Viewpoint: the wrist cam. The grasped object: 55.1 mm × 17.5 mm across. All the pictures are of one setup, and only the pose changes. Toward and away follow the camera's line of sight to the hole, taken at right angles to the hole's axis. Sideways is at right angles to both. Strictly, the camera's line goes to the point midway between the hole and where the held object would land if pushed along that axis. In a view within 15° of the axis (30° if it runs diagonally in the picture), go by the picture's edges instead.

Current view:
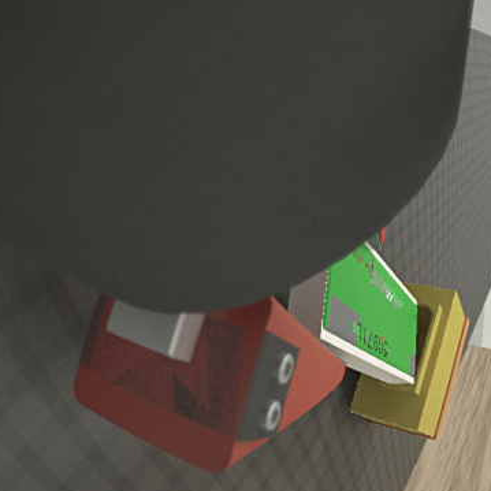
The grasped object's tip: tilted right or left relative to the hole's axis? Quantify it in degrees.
2 degrees right
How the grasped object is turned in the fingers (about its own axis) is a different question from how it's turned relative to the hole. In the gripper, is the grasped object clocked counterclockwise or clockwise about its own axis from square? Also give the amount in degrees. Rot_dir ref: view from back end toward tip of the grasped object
13 degrees counterclockwise
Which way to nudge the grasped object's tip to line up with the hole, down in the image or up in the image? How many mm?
2.0 mm up
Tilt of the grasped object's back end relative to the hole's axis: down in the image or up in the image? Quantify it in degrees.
5 degrees down
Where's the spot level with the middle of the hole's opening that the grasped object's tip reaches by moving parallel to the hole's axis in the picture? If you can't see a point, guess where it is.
x=407, y=346

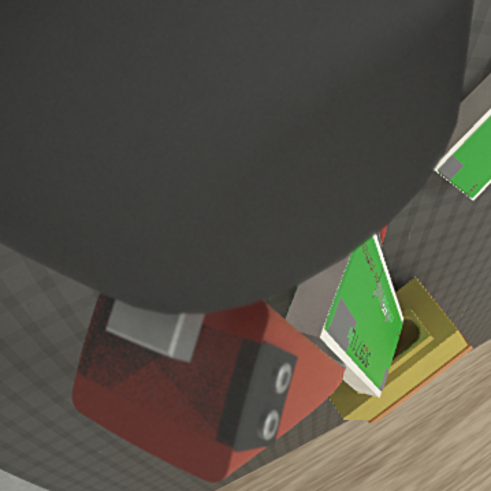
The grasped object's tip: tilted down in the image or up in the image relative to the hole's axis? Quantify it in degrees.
10 degrees down
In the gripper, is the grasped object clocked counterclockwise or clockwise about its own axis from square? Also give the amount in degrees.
0 degrees
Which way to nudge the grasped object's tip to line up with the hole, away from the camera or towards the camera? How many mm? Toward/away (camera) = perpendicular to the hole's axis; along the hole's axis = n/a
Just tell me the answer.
3.3 mm away
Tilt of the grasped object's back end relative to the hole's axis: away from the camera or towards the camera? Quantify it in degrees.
5 degrees towards
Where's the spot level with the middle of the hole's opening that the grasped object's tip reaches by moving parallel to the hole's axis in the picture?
x=384, y=355

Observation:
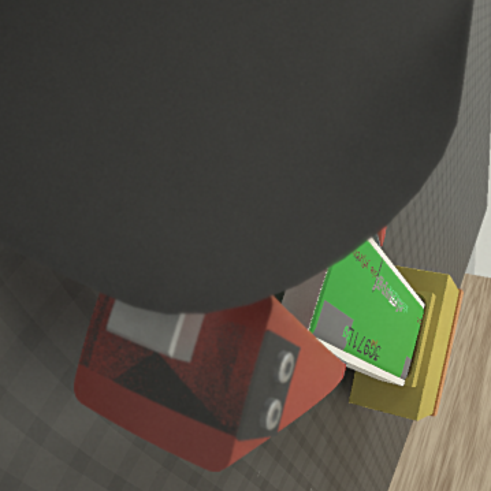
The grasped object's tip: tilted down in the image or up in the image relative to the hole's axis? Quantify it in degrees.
7 degrees down
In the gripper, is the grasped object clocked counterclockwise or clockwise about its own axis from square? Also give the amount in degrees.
0 degrees
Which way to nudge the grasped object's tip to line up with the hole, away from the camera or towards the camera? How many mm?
2.1 mm away
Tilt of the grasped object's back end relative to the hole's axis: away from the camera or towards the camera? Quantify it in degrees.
5 degrees away
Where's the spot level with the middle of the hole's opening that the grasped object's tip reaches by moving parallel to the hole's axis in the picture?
x=405, y=342
